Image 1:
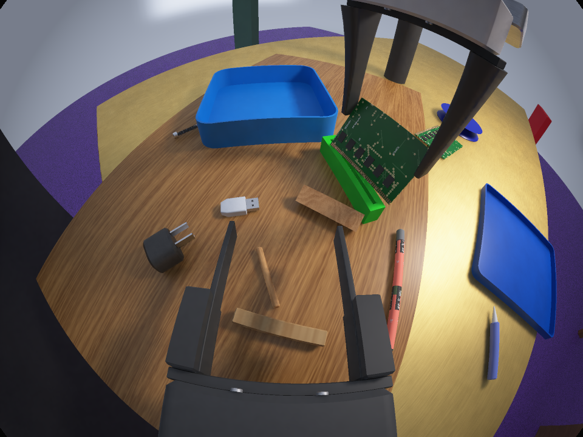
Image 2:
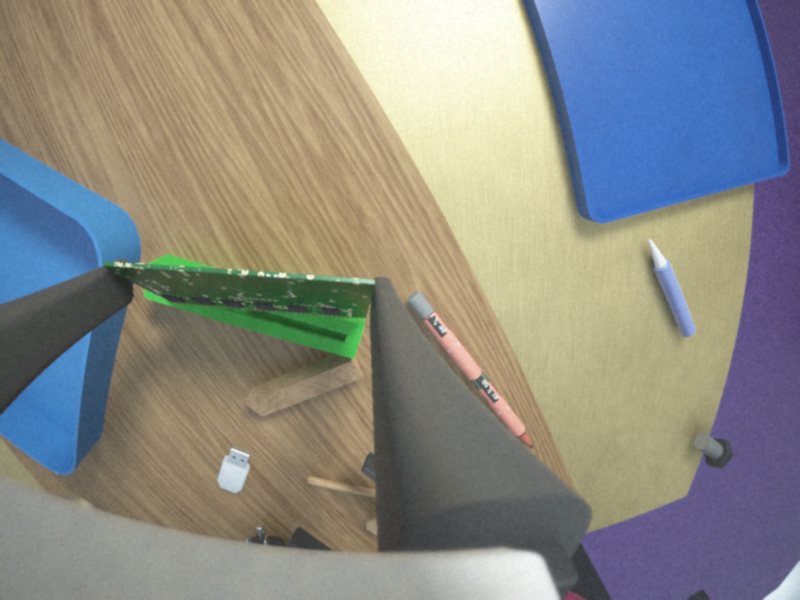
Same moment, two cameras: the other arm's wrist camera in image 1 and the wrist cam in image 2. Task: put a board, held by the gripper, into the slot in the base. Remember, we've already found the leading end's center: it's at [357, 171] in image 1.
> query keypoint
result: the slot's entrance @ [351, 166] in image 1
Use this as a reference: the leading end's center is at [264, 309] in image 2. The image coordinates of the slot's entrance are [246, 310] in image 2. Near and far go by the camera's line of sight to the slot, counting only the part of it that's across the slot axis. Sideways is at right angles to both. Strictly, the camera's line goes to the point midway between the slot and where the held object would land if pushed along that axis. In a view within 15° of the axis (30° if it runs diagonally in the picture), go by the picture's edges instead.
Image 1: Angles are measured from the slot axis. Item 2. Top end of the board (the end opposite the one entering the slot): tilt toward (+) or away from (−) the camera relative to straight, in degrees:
-25°
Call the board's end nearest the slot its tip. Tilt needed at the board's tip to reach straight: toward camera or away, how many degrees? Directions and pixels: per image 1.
Away, 25°
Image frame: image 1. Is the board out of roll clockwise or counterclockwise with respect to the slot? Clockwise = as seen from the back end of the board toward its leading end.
counterclockwise
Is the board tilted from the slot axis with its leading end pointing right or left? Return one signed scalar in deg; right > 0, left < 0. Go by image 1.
-17
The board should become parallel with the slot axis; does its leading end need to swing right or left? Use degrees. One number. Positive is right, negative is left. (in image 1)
17
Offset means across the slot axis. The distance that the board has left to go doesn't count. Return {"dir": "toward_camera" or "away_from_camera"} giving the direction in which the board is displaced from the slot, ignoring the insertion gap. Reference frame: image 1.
{"dir": "toward_camera"}
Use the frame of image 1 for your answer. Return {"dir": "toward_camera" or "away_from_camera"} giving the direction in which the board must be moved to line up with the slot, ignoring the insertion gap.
{"dir": "away_from_camera"}
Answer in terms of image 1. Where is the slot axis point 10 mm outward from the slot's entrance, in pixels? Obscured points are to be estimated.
[353, 159]
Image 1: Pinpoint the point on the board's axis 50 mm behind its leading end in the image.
[387, 132]
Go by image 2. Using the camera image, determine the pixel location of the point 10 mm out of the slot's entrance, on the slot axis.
[240, 318]
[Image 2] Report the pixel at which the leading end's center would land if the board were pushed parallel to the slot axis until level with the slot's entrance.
[264, 309]
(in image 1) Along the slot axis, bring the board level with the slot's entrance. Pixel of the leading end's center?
[357, 171]
